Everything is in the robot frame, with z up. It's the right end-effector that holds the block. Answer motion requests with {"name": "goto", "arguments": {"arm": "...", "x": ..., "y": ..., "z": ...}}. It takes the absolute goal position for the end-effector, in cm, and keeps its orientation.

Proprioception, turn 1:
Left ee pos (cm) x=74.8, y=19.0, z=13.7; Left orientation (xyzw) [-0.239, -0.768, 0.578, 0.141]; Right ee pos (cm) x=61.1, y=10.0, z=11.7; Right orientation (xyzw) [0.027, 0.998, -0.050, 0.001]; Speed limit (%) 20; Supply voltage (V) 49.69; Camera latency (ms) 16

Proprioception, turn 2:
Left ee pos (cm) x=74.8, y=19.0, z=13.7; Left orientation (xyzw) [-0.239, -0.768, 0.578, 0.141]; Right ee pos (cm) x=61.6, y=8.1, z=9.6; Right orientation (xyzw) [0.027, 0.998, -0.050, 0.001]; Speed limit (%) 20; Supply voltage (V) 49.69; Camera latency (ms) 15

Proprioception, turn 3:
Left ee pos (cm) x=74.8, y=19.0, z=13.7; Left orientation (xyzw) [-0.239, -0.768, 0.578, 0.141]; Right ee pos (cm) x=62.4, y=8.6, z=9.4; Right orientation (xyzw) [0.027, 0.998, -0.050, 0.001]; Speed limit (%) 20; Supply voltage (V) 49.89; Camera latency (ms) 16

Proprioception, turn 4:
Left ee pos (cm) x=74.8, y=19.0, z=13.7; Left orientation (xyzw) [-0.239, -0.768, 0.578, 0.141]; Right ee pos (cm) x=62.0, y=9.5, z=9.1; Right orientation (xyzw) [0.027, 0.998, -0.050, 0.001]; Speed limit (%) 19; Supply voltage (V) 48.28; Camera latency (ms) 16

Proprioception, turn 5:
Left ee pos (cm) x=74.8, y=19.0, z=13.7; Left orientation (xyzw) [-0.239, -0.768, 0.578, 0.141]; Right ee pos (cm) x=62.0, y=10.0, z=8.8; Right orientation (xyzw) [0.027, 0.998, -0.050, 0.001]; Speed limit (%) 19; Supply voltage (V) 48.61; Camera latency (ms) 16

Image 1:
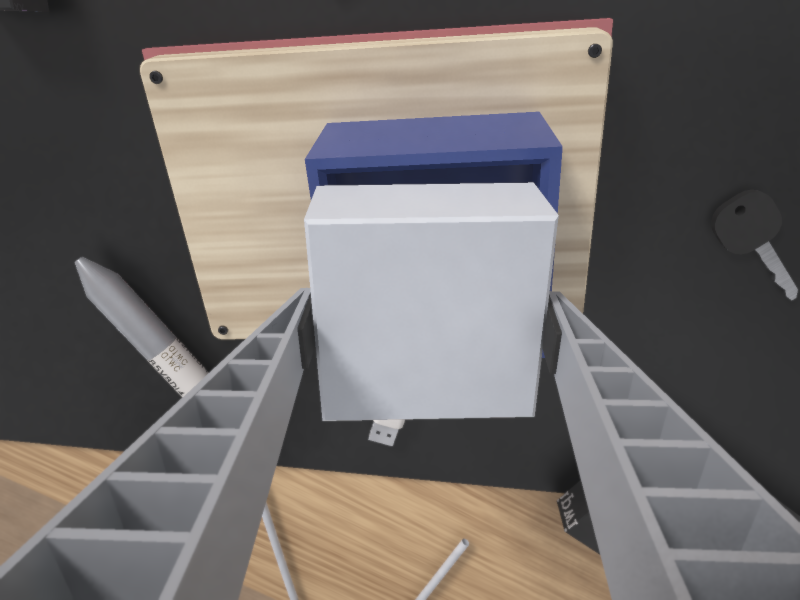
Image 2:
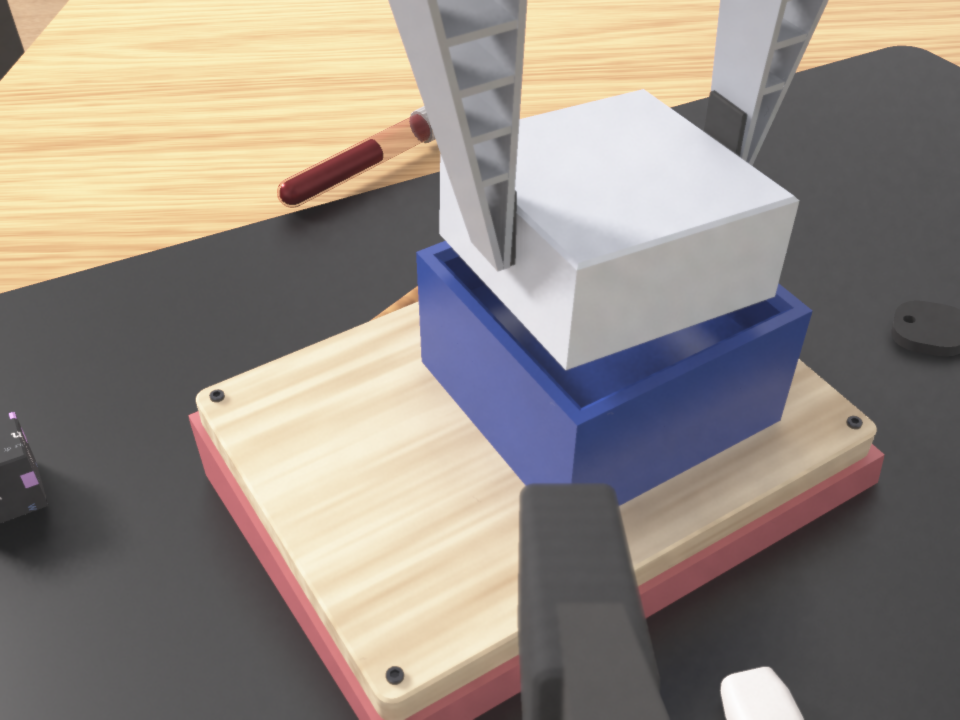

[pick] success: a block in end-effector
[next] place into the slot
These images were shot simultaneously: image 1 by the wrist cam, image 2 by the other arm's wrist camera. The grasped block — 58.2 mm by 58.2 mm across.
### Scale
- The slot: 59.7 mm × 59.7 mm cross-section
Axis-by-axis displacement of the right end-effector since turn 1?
x=0.9, y=0.0, z=-2.9
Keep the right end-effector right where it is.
{"name": "goto", "arguments": {"arm": "right", "x": 62.0, "y": 10.0, "z": 8.8}}
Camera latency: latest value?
16 ms
